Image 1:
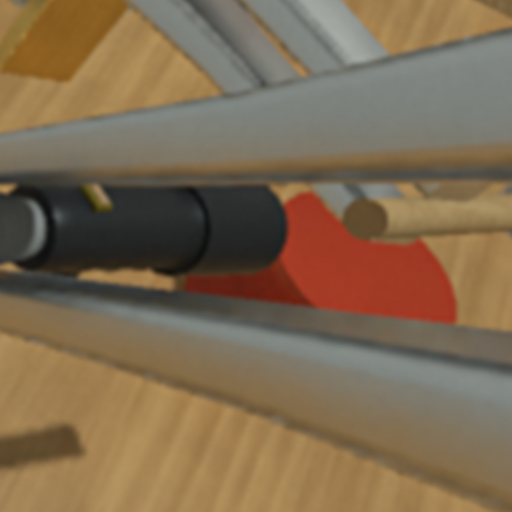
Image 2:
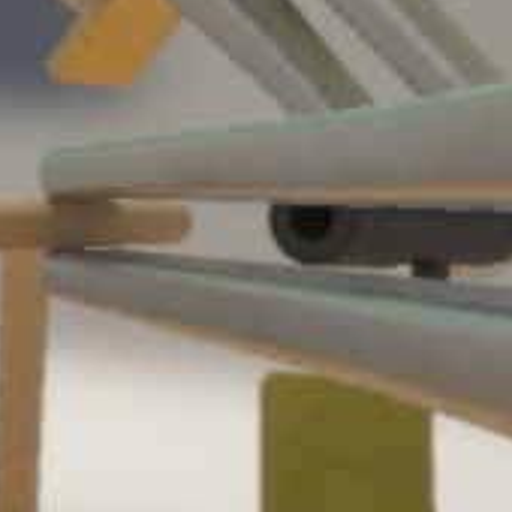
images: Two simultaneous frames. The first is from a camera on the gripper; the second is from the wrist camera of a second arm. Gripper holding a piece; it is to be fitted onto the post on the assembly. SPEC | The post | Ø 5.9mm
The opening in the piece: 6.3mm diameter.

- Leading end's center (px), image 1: (242, 224)
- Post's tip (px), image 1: (365, 219)
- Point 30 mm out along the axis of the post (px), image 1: (215, 225)
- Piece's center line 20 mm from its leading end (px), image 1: (117, 226)
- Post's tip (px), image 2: (171, 220)
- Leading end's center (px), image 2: (310, 216)
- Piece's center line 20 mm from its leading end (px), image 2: (418, 223)
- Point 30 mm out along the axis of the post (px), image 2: (335, 216)
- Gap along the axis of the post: 25 mm
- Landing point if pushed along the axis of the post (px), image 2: (171, 219)
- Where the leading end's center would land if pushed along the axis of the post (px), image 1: (365, 219)
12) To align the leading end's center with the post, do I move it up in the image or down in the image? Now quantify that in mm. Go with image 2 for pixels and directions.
0 mm
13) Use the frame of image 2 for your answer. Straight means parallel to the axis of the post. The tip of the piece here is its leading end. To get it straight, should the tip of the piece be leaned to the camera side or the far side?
Lean it 4° to the camera side.
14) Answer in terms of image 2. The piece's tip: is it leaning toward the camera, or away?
away
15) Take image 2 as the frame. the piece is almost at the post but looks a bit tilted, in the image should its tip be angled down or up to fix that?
its tip should be angled down.
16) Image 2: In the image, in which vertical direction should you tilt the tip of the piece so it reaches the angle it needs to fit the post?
Down
